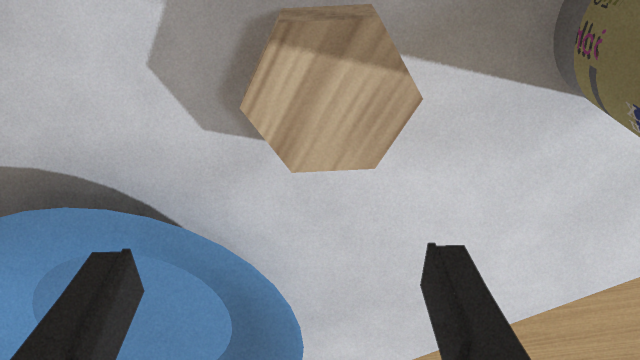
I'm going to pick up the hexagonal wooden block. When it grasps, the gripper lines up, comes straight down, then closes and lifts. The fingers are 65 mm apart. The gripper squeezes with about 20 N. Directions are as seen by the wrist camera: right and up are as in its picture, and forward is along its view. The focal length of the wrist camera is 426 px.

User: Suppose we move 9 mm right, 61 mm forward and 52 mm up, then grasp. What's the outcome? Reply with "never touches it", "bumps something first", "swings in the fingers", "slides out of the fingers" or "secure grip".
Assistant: bumps something first

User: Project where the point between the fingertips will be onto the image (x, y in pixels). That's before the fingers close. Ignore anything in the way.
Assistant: [319, 93]

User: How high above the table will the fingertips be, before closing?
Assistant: 10 mm
